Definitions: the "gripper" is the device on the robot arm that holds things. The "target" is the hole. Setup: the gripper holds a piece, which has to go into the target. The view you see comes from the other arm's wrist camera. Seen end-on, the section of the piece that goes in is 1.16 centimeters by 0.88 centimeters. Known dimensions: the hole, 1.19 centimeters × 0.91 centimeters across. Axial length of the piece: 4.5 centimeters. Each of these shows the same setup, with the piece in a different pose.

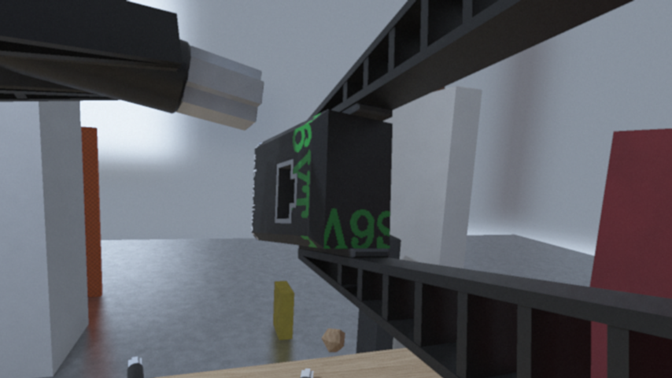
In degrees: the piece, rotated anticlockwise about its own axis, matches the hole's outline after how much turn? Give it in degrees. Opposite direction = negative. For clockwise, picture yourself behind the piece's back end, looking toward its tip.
-4

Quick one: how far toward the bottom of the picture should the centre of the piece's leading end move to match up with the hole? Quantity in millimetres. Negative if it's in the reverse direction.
18.7

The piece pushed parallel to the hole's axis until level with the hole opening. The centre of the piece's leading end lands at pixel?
(284, 108)

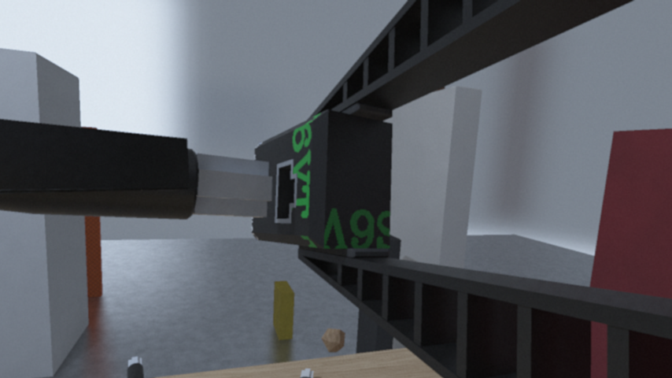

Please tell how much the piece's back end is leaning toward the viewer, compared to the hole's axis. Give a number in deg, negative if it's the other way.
0

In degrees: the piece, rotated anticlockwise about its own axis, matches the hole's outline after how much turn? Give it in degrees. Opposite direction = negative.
0

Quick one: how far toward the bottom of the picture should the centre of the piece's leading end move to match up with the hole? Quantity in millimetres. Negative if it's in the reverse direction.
0.0

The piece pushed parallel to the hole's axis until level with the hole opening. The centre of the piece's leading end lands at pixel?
(283, 192)

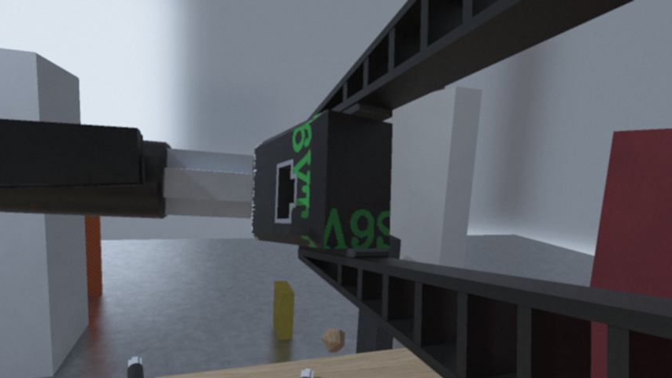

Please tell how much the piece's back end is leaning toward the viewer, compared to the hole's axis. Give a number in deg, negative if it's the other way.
-16

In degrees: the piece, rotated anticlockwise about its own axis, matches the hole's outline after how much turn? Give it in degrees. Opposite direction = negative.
9

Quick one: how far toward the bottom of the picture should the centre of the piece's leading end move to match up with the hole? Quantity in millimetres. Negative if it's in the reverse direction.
0.7

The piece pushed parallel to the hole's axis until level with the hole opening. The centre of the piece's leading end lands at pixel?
(299, 190)
